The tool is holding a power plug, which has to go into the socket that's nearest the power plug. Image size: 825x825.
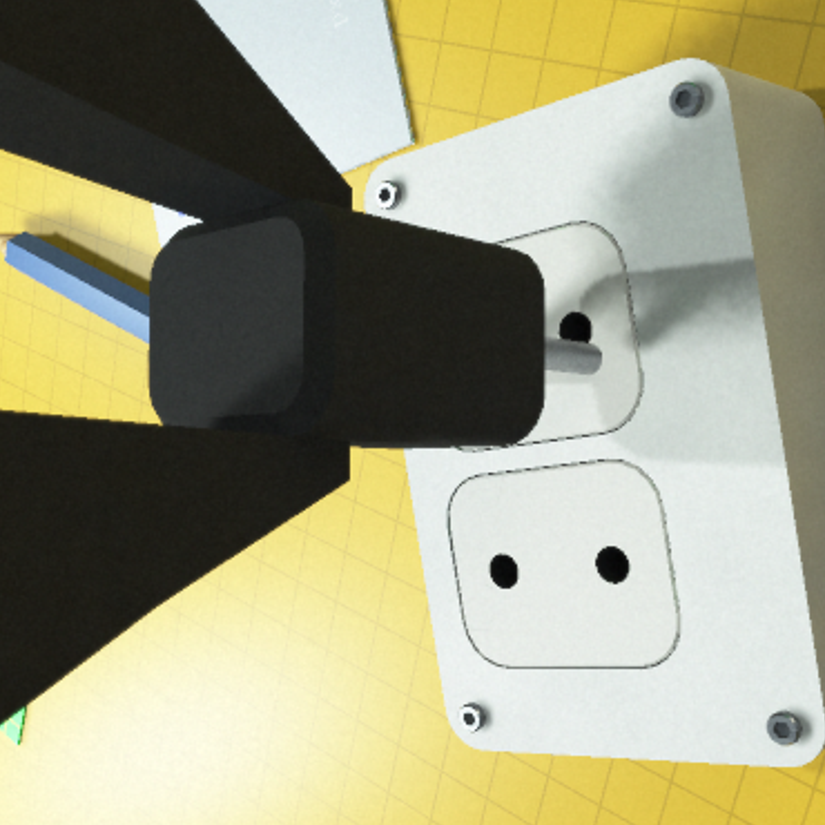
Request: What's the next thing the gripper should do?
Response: Swing the power plug's back end 8.4° toward the bottom of the picture and 5.0° nearer to the camera, pivoting on its leading end. Roll it 5.0° anticlockwise, as seen from its back end. Move the power plug 3.5 mm toward the top of the picture and 4.3 mm further from the camera. Then slide it straight in.
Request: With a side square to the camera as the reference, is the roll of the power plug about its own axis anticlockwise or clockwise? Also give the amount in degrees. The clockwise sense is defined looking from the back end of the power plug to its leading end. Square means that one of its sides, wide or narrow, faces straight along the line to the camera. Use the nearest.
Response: Anticlockwise, 9.9°
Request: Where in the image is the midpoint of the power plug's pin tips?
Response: (536, 364)
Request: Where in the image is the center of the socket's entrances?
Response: (520, 341)
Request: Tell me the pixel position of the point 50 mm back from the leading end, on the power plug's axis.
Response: (266, 329)
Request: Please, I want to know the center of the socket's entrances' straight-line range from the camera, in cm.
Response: 17.7 cm
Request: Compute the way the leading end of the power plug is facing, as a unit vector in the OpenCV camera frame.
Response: [0.68, 0.03, 0.73]
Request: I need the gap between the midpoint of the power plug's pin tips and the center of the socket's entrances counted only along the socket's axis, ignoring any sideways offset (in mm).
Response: 3.1 mm
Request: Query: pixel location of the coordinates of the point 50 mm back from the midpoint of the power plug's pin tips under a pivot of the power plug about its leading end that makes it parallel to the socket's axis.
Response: (295, 391)
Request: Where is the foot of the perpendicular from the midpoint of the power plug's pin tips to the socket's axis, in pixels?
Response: (508, 342)
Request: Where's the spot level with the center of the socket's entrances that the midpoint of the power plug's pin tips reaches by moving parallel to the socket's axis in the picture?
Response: (547, 363)
